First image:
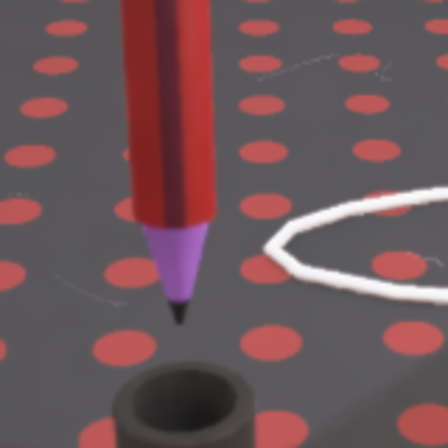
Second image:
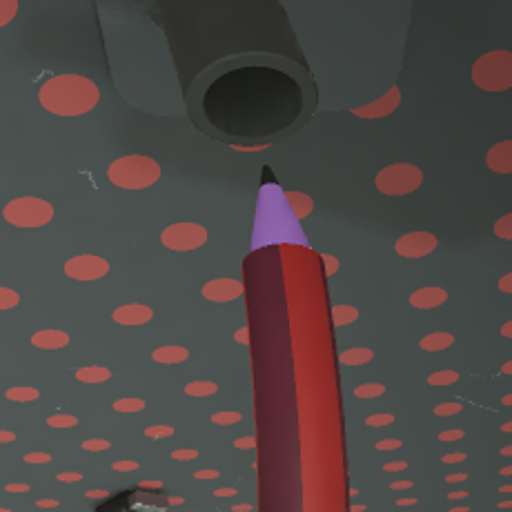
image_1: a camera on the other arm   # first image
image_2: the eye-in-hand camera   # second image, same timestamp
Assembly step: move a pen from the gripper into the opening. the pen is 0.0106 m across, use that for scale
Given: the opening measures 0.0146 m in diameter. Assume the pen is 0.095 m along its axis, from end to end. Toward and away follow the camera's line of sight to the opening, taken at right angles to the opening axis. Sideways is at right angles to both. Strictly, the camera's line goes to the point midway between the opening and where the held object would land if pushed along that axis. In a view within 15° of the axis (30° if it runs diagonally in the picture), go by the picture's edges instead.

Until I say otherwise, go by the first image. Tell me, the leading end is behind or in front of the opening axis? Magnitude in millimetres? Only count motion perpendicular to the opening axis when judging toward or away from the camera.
Behind, 1 mm
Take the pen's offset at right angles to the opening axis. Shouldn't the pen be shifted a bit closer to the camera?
Yes
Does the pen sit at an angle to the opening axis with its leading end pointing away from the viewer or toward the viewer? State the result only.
Toward
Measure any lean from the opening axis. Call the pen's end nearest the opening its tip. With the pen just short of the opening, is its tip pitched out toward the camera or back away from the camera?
Out toward the camera
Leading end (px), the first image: (179,322)
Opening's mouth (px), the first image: (184,400)
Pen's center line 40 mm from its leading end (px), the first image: (166,35)
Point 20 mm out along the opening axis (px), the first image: (176,276)
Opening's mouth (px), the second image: (253,103)
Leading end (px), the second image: (266,167)
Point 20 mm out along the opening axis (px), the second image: (284,210)
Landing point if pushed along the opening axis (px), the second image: (247,105)
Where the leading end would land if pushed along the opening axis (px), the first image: (184,396)
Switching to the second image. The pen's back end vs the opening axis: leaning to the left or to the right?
Left
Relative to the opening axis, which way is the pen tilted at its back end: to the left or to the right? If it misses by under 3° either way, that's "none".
Left
